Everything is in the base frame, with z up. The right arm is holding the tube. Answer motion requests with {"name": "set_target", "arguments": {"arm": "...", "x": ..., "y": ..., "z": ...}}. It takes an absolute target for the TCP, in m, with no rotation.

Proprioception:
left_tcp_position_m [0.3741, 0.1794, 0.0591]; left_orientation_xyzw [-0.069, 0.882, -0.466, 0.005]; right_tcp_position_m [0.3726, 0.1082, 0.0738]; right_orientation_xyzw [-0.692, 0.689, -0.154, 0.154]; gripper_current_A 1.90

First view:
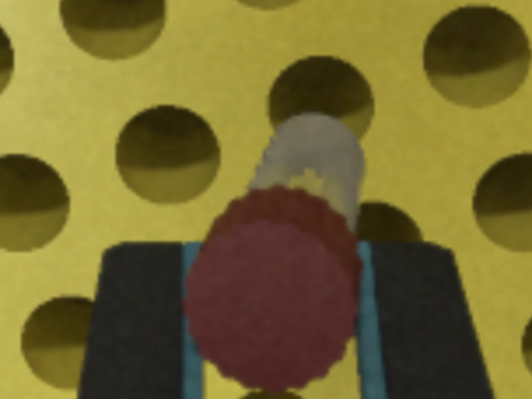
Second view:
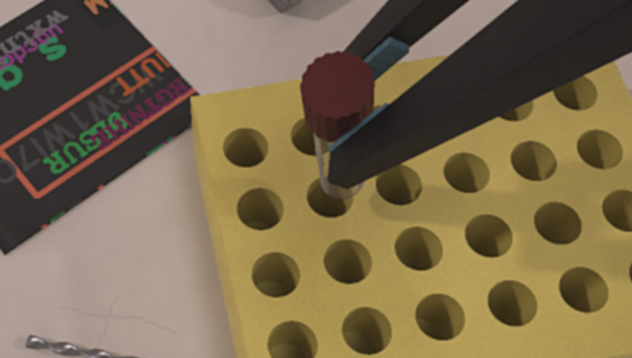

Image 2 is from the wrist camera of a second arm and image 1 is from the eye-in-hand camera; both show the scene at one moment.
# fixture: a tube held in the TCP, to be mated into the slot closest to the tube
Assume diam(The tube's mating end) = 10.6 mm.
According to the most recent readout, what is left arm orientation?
[-0.069, 0.882, -0.466, 0.005]

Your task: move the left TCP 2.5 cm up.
{"name": "set_target", "arguments": {"arm": "left", "x": 0.3741, "y": 0.1794, "z": 0.0841}}
